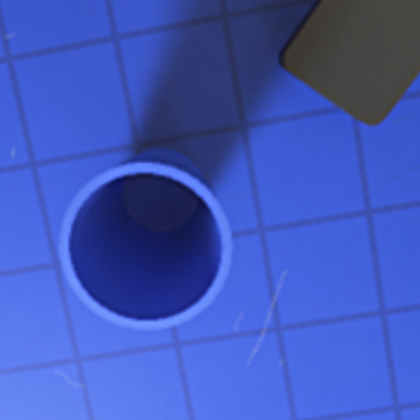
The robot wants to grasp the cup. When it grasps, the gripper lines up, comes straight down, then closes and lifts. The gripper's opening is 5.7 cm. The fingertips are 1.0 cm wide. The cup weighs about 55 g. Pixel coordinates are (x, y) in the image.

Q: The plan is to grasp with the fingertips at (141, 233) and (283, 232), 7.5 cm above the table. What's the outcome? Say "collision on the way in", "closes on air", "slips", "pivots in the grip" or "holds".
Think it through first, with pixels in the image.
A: Way in: clear.
The fingers overlap it by 2.2 cm from their tips.
Width at the pads: 0.4 cm
Once gripped, the pads press on it head-on.
Weight: about 55 g
Center of mass: (154, 215), 3.0 cm horizontally from the middle of where it's gripped
The pads can hold that.
Answer: holds
